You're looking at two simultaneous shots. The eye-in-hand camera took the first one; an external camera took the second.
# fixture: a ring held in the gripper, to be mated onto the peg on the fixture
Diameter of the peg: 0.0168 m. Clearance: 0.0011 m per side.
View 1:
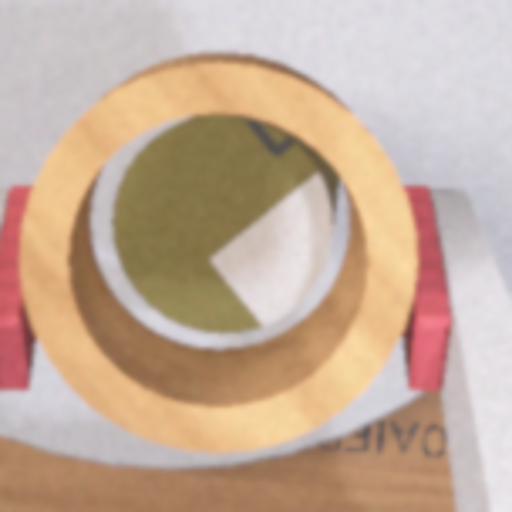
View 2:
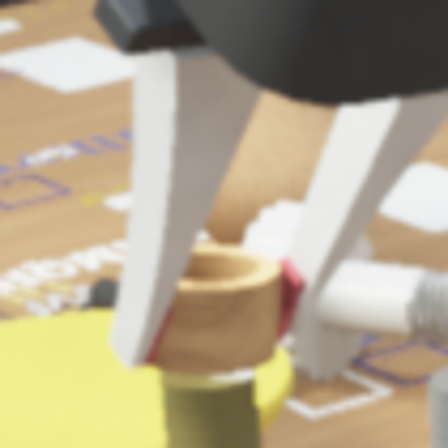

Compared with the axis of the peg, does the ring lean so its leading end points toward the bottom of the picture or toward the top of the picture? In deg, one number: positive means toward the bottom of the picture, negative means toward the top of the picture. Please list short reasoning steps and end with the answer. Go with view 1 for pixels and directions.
Leading end at (220, 222)
10 mm back along its center line: (218, 247)
If it were straight, that would be at (205, 242)
The difference has a component of 5.1 px toward the bottom of the picture
At about 14.84 px/mm, that's 5.1 / 14.84 = 0.3 mm
Its tail end leans asin(0.3 / 10) = 2° that way, so its leading end points toward the top of the picture
So: -2
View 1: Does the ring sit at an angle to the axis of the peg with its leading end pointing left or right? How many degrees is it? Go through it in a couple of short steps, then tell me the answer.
Leading end at (220, 222)
10 mm back along its center line: (218, 247)
If it were straight, that would be at (205, 242)
The difference has a component of 13.4 px right
At about 14.94 px/mm, that's 13.4 / 14.94 = 0.9 mm
Its tail end leans asin(0.9 / 10) = 5° that way, so its leading end points left
So: left, 5°
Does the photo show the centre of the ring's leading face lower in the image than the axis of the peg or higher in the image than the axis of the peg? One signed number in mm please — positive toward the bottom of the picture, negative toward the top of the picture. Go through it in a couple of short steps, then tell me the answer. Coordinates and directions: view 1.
Leading end at (220, 222), peg at (221, 225)
Gap along the axis ≈ 3.1 mm
Pushed straight on, it lands at (224, 217)
Its miss has a component of 8.3 px toward the top of the picture
Scale that way ≈ 13.1 px/mm
Offset = 8.3 / 13.1 = 0.6 mm
So: -0.6
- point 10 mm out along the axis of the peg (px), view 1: (207, 245)
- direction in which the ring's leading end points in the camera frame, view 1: [0.00, -0.11, 0.99]
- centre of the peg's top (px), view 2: (207, 372)
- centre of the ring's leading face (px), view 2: (204, 353)
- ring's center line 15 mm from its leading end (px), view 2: (205, 268)
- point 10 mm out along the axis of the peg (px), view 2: (202, 316)
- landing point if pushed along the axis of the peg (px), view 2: (205, 371)
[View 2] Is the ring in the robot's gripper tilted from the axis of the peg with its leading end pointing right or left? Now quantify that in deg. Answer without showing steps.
left, 5°
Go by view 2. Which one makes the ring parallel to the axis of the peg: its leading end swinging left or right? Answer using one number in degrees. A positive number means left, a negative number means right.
-5
